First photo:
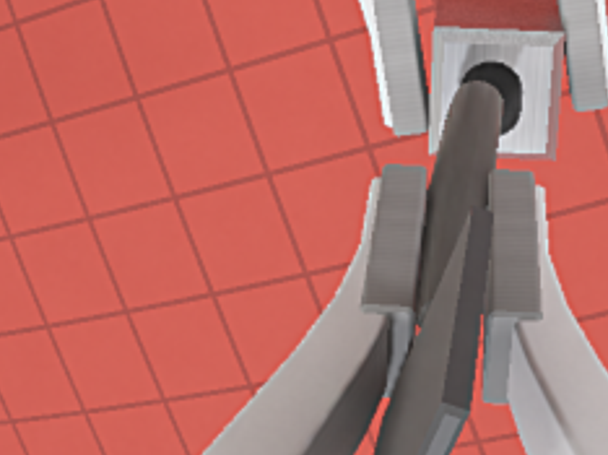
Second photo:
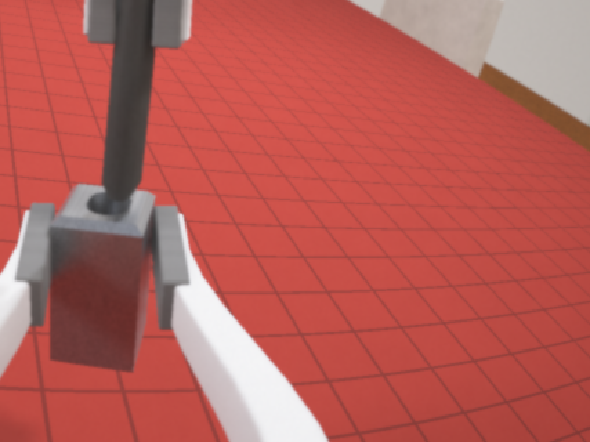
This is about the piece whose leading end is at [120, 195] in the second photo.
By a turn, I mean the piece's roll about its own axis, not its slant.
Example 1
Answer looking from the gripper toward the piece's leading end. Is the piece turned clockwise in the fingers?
yes
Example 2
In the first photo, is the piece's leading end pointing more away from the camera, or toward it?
away
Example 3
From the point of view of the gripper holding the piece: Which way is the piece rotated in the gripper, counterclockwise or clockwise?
clockwise
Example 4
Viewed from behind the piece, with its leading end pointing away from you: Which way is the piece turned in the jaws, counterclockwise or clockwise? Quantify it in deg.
17.7 degrees clockwise
